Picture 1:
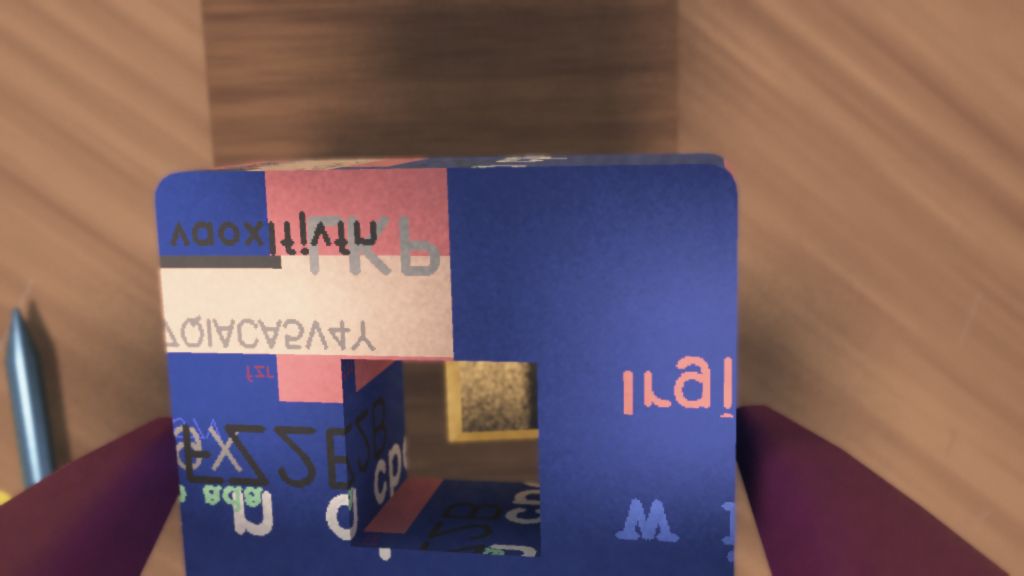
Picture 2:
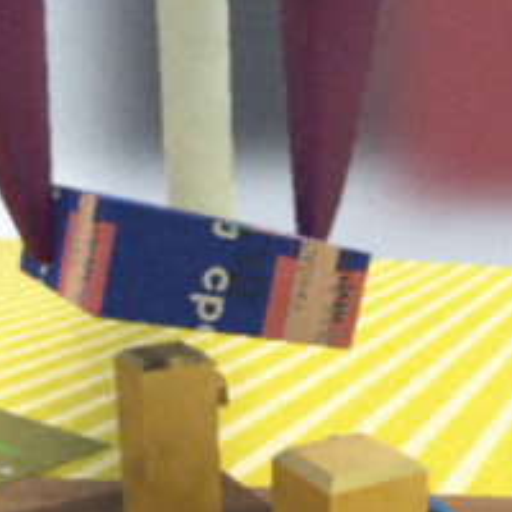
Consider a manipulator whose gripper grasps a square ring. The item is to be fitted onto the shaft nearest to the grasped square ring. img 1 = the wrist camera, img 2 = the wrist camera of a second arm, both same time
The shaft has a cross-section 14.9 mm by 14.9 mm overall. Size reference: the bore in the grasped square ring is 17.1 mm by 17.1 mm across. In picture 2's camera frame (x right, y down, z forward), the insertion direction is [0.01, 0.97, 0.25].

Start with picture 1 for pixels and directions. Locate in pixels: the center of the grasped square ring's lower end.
(484, 400)

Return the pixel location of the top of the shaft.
(514, 378)

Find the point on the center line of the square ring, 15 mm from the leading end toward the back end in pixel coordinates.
(448, 447)

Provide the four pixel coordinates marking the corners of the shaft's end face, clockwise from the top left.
(458, 328), (566, 324), (568, 428), (462, 432)

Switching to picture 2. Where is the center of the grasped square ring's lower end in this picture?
(178, 308)

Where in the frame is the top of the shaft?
(163, 350)

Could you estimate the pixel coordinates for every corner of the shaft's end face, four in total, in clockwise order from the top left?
(123, 348), (180, 340), (205, 353), (145, 361)

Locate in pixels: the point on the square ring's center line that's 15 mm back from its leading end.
(193, 230)

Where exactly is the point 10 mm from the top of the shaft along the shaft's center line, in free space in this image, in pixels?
(161, 298)

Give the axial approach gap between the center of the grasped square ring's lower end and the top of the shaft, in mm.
8 mm

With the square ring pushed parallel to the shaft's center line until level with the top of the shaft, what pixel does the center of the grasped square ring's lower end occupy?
(180, 348)

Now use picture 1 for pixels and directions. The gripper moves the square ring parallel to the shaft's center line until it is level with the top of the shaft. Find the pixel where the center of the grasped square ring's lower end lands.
(482, 379)

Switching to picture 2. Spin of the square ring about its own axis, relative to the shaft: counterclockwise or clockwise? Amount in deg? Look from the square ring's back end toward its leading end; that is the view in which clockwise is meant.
0°

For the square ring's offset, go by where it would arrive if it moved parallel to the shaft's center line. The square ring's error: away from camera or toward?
Away from the camera.

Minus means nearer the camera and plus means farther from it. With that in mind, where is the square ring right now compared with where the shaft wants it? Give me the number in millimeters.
+1 mm

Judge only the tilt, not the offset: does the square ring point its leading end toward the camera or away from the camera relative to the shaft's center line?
toward

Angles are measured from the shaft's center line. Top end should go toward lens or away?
toward

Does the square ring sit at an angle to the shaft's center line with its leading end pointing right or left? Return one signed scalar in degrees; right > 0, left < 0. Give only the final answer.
-13

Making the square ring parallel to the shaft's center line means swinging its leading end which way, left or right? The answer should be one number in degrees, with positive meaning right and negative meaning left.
13
